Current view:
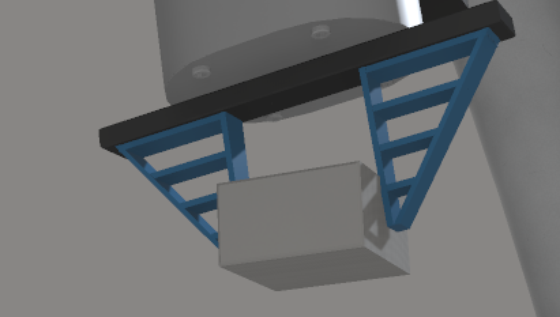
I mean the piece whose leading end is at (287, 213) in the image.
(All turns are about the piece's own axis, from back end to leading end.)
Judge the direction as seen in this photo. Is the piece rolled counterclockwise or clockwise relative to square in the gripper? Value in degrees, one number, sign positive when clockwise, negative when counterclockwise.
6
